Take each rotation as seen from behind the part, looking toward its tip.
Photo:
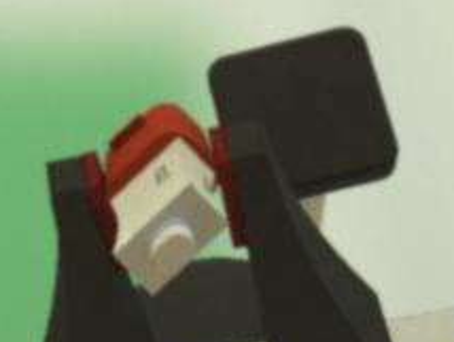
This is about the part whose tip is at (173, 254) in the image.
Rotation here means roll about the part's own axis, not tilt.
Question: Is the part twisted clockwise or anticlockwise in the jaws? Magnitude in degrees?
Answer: Clockwise, 32°

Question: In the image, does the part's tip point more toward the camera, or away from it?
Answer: Toward
